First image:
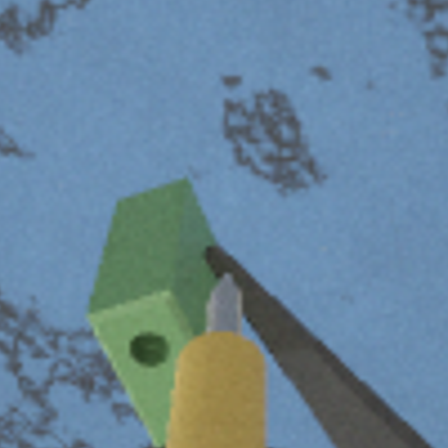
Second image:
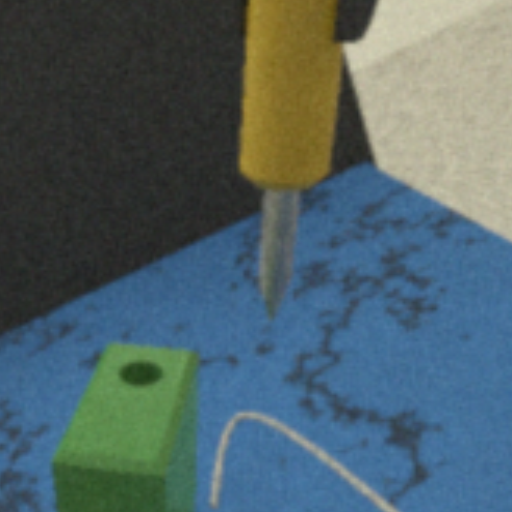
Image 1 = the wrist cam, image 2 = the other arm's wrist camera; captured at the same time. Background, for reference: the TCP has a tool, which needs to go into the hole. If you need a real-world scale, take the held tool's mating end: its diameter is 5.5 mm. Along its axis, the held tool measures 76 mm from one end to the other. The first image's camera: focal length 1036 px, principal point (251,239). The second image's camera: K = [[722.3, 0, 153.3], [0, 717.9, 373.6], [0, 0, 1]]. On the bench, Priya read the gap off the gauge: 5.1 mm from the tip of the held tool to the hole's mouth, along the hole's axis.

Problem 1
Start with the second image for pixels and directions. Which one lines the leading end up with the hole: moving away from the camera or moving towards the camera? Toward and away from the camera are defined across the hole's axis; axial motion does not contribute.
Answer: towards

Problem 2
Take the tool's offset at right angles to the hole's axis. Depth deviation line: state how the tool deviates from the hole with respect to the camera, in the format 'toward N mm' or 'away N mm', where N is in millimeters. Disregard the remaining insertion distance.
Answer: away 10.8 mm

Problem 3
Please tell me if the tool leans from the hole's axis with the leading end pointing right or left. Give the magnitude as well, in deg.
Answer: 0°
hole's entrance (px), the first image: (149,349)
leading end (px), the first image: (227,274)
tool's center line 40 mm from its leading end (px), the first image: (218,420)
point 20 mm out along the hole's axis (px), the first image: (138,417)
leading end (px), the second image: (271,320)
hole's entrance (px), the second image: (141,373)
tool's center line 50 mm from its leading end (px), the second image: (297,13)
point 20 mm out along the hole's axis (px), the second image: (138,268)
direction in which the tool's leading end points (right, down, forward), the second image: [0.02, 0.83, 0.56]
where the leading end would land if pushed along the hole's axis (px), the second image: (269,344)
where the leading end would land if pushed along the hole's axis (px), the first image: (228,259)

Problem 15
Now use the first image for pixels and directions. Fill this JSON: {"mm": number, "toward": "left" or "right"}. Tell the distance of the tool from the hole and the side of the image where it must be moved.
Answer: {"mm": 12.5, "toward": "left"}

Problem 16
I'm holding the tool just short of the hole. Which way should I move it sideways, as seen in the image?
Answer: Left.
